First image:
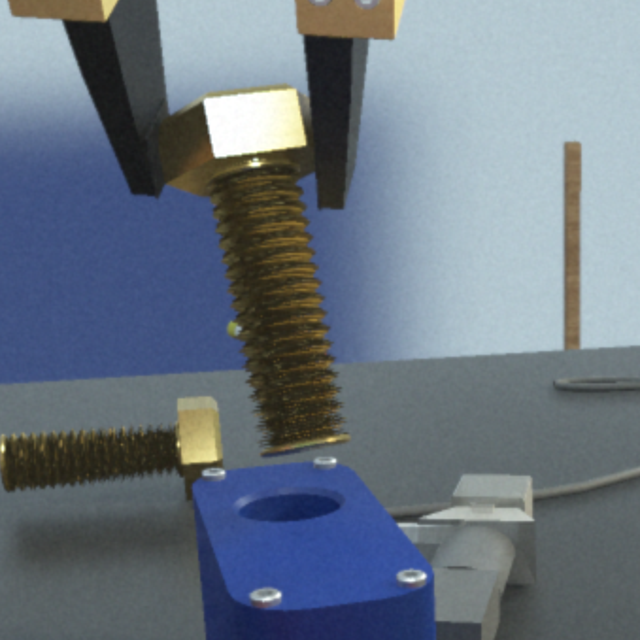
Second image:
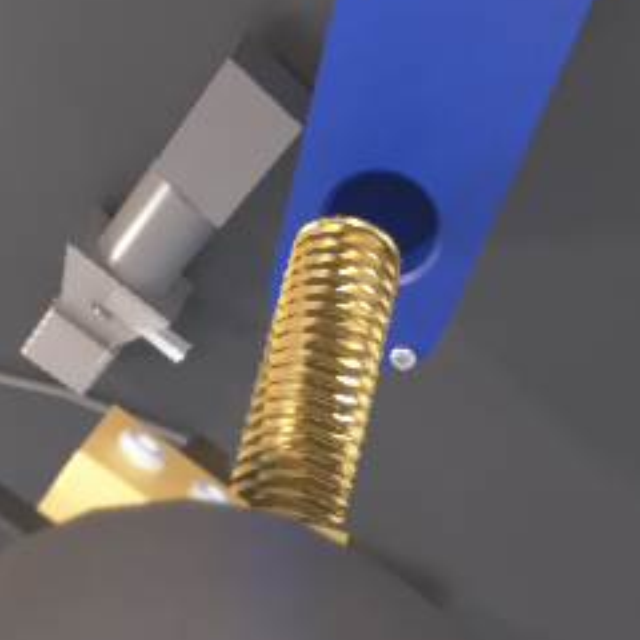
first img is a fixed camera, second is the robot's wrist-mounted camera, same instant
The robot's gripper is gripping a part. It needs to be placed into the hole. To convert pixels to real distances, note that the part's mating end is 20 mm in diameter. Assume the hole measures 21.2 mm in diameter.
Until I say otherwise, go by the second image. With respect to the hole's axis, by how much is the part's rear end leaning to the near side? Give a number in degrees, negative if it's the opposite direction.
-18

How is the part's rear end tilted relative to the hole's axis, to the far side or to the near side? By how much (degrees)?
far side, 18°

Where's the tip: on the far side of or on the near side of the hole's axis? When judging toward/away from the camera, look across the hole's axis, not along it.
near side

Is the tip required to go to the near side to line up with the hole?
no

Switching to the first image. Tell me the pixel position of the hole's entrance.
(289, 503)

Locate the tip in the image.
(306, 449)

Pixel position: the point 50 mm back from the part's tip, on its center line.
(260, 212)

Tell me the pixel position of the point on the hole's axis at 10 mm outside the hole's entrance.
(286, 457)

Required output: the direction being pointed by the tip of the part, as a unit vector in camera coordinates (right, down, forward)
[0.19, 0.98, 0.02]

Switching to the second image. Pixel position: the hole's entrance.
(380, 231)

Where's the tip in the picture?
(348, 252)

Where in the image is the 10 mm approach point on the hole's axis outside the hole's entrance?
(370, 260)

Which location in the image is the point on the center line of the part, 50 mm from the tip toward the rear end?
(286, 505)

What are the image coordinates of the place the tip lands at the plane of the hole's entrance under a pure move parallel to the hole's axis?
(361, 218)

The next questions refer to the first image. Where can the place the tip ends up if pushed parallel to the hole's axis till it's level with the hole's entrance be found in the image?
(309, 502)

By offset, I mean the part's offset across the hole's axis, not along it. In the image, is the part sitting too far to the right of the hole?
Yes

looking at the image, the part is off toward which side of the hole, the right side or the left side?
the right side
